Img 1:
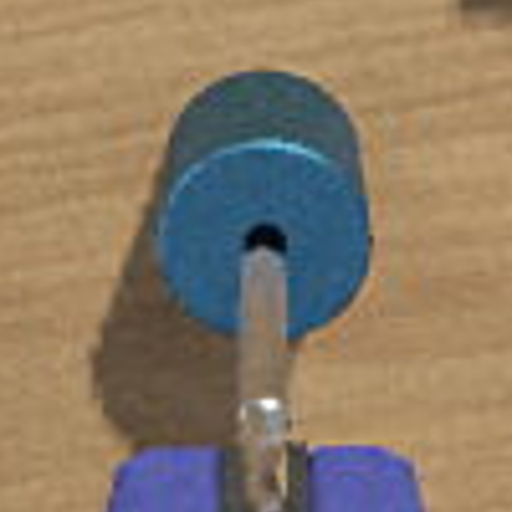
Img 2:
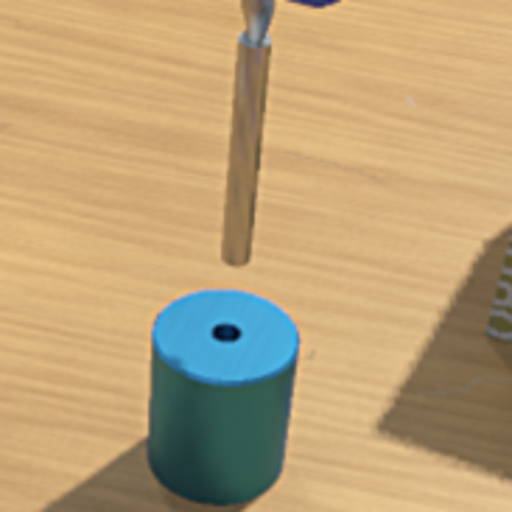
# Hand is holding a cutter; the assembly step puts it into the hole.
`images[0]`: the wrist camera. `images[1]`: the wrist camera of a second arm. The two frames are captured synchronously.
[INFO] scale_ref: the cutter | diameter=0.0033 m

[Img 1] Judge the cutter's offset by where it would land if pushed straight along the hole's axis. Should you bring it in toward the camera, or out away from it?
Out away from it
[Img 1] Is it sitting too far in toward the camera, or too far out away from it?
Too far in toward the camera
